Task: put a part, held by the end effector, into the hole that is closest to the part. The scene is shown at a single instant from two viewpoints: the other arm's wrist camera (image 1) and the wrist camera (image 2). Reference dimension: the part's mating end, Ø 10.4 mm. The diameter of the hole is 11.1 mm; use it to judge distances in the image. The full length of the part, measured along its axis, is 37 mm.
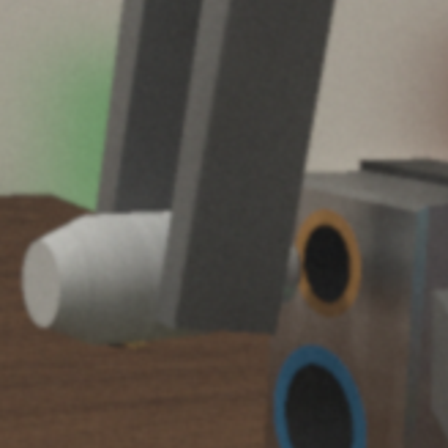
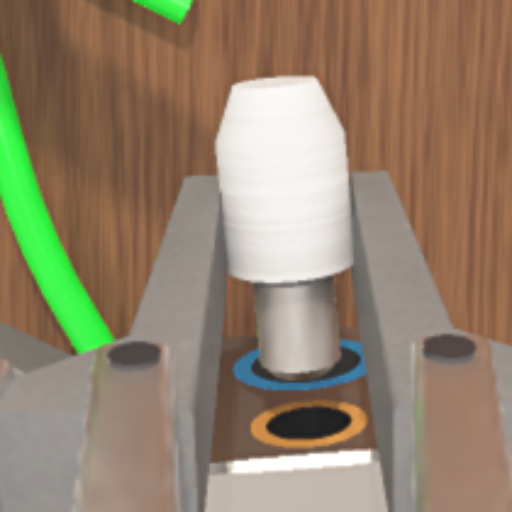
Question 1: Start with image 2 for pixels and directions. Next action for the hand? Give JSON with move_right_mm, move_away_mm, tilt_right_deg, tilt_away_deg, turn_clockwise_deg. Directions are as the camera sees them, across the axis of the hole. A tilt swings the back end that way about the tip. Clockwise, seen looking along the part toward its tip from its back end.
{"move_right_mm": 0.3, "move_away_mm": -0.1, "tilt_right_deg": 0, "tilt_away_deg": 0, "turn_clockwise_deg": 0}
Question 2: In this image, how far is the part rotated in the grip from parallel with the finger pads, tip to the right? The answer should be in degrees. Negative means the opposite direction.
3.7
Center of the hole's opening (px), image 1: [326, 263]
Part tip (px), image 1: [286, 267]
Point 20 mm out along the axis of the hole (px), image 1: [205, 271]
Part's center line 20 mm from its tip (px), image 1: [160, 275]
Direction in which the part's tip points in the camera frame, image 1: [0.88, -0.02, 0.47]
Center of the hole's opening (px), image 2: [308, 423]
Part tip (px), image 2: [301, 369]
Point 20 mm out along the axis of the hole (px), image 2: [294, 271]
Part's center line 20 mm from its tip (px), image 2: [287, 217]
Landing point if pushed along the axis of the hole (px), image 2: [306, 423]
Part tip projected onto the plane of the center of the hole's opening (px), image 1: [327, 264]
